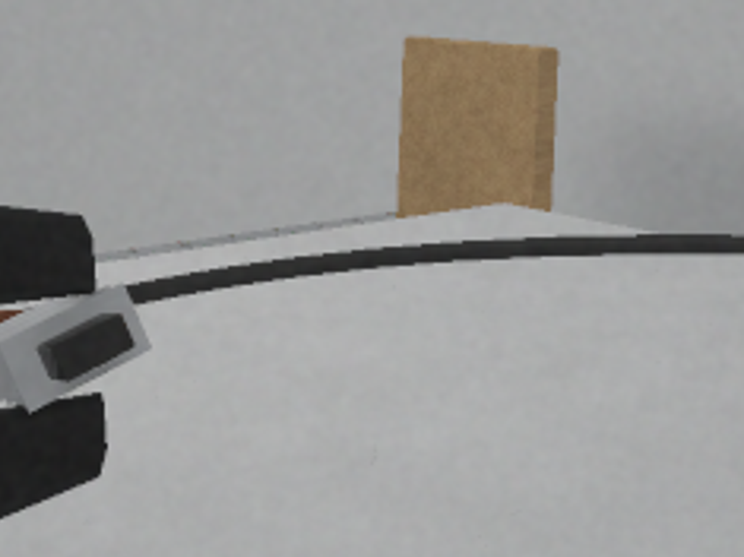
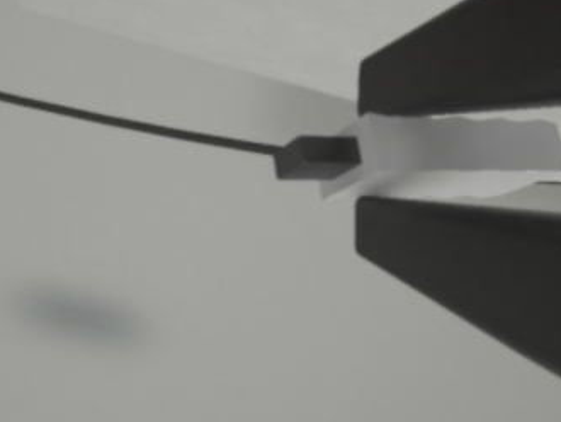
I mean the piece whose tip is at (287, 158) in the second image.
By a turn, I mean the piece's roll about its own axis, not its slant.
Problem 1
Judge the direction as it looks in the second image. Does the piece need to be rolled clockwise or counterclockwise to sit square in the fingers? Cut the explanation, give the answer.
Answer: clockwise
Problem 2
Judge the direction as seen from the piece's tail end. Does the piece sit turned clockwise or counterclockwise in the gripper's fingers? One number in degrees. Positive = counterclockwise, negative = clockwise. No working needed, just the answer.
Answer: -19
